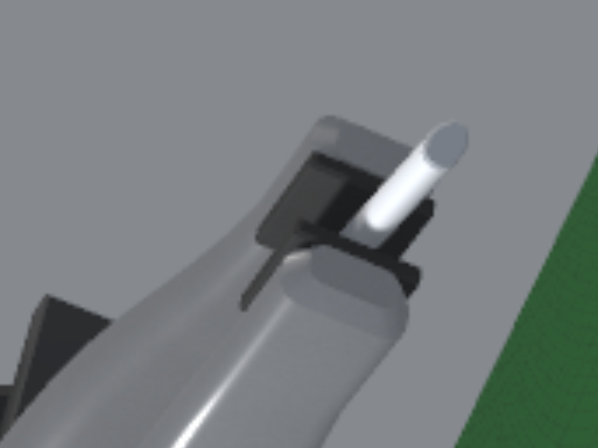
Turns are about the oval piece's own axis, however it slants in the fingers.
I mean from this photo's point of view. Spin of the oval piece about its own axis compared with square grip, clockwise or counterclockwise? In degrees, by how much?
24° clockwise
